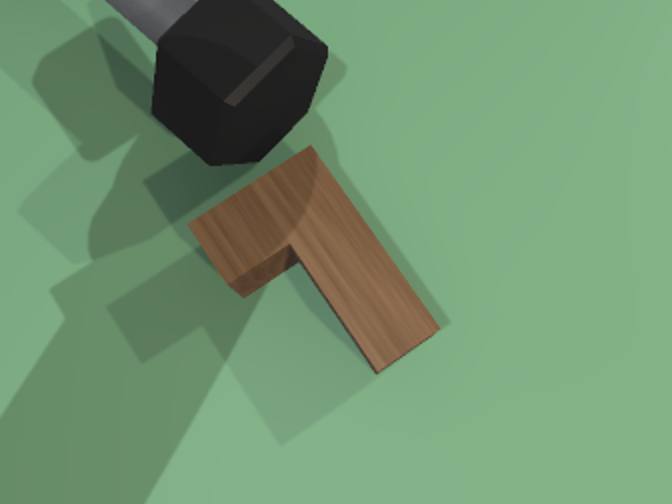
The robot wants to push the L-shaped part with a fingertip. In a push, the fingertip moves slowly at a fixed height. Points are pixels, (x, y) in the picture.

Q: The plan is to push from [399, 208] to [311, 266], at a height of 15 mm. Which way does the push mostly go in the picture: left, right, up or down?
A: left

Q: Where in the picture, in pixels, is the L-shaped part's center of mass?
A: [320, 259]

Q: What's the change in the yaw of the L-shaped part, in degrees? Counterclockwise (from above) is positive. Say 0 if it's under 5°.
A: 0
